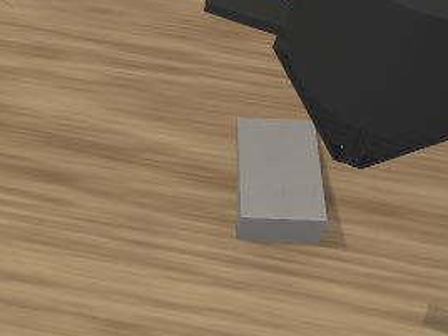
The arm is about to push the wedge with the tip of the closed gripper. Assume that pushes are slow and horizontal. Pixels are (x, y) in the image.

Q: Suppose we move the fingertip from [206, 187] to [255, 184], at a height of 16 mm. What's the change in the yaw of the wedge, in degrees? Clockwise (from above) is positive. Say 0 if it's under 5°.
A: 0
